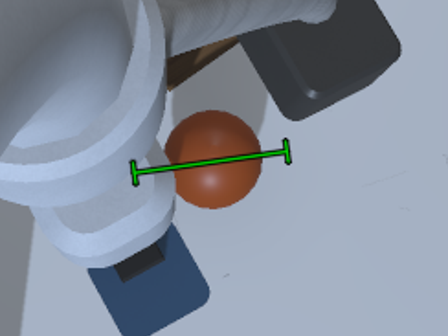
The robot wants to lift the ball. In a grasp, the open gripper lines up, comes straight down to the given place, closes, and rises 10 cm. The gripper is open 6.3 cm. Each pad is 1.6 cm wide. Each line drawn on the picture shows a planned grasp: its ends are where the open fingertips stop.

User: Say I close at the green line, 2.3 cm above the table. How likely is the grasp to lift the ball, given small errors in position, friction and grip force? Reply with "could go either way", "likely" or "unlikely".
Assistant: likely
